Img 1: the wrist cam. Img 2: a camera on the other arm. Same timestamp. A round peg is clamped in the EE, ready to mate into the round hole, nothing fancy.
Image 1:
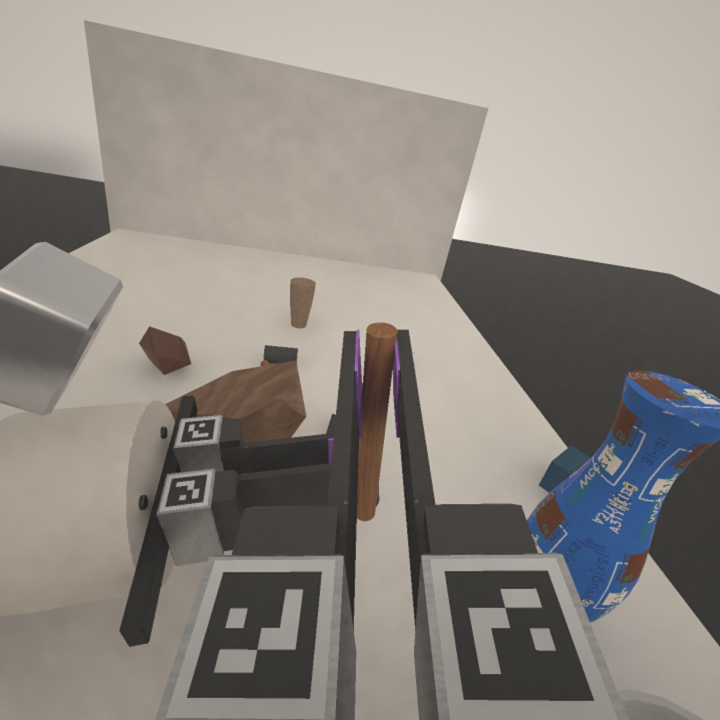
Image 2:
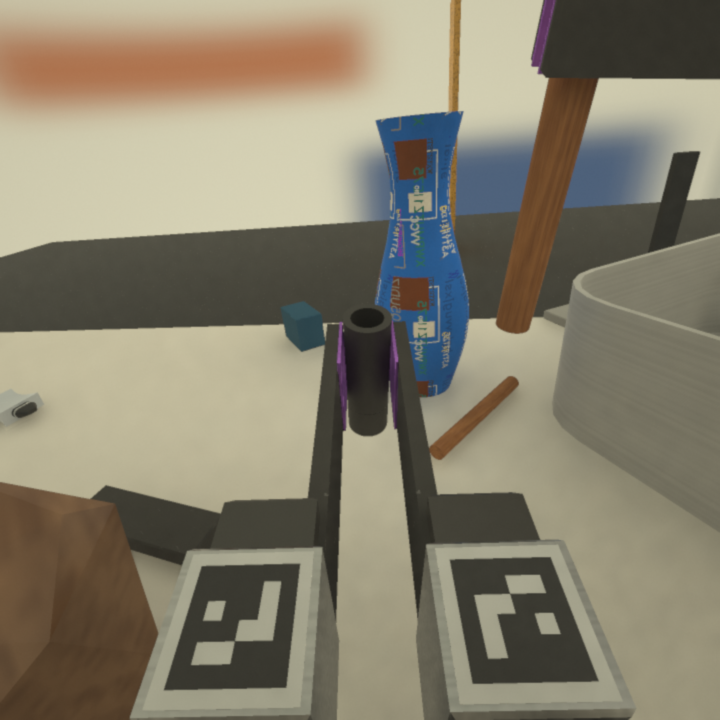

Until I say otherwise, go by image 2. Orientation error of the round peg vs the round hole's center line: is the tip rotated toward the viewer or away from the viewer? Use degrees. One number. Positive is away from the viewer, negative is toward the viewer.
-6
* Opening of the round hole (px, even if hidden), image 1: x=363, y=441
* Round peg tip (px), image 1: x=364, y=511
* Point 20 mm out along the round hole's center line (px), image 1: x=360, y=404
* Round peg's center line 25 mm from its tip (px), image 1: x=369, y=461
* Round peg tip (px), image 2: x=512, y=325
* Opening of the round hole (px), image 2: x=367, y=317
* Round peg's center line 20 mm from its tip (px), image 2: x=533, y=237
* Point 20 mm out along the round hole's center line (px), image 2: x=366, y=238
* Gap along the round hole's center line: 2 mm
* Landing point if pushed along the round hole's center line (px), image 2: x=510, y=330
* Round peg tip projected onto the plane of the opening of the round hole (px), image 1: x=364, y=514
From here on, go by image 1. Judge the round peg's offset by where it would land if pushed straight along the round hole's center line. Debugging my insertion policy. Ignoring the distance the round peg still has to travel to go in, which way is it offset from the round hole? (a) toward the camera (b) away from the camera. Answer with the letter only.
a
